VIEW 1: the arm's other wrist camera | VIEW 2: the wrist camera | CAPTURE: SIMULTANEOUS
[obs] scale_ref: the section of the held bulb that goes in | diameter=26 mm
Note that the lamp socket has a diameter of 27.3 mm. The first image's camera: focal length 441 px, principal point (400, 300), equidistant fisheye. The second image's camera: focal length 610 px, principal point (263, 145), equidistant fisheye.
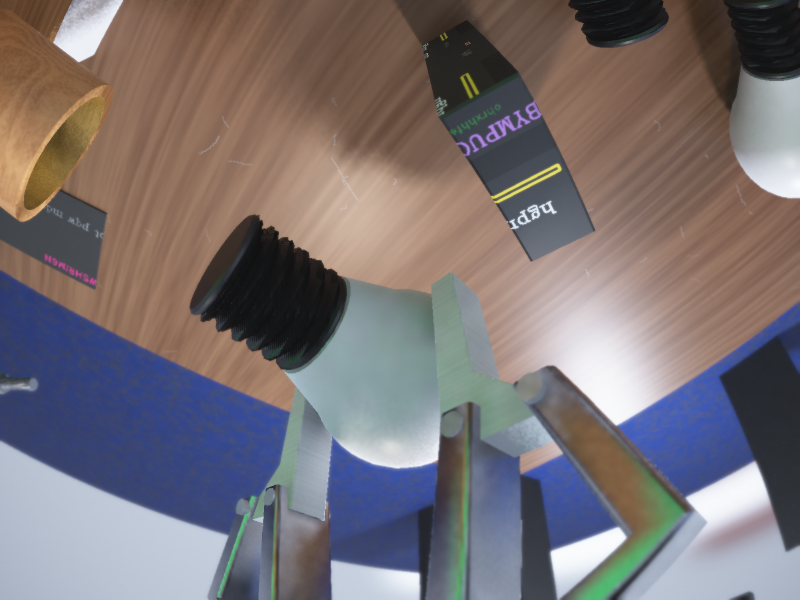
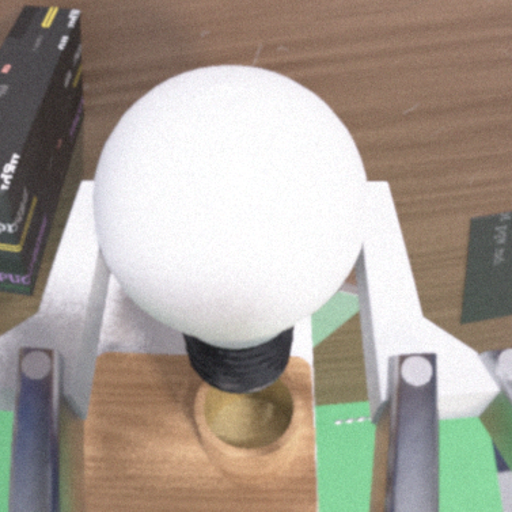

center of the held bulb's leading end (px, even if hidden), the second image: (240, 349)
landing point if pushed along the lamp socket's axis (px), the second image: (244, 409)
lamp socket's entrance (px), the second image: (248, 407)
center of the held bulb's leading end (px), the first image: (219, 261)
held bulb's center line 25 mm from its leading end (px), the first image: (309, 321)
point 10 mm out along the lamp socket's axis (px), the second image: (247, 395)
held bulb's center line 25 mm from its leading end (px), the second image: (236, 296)
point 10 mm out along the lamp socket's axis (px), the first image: (99, 179)
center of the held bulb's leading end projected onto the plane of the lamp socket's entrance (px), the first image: (64, 150)
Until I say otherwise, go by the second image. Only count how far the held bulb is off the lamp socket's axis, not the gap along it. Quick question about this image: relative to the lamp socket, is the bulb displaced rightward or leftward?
It's displaced leftward.
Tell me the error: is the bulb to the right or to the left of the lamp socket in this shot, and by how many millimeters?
To the left, 1 millimeter
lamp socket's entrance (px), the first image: (64, 153)
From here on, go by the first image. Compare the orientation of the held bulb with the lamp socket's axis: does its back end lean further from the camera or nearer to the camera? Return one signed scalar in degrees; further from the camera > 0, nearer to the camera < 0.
0
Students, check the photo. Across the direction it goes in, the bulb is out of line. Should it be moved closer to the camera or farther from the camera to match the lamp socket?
Farther
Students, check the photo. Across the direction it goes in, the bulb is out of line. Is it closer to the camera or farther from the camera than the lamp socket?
Closer
